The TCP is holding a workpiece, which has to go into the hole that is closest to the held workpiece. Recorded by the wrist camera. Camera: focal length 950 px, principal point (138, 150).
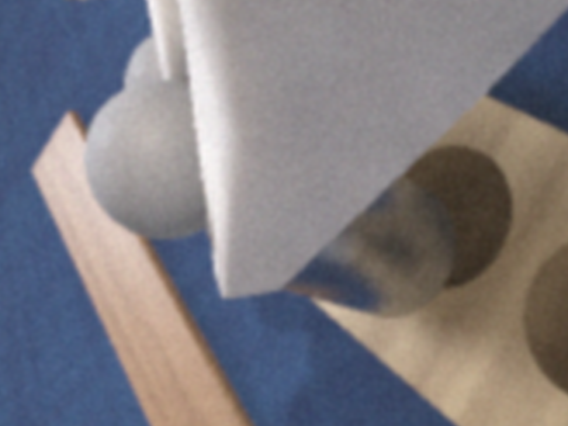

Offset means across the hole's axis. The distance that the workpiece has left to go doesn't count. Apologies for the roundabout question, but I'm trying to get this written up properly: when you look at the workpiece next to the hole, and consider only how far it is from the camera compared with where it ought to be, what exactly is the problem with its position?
It's too far from the camera

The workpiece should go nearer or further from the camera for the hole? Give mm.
Nearer, 3 mm.

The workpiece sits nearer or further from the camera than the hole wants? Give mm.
Further, 3 mm.

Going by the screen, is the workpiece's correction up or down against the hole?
The correction is up on the screen.

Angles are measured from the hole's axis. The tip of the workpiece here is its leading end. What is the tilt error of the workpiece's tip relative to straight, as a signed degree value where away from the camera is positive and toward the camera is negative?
+5°

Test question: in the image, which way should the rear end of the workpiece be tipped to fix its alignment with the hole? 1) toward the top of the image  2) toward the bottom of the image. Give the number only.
2
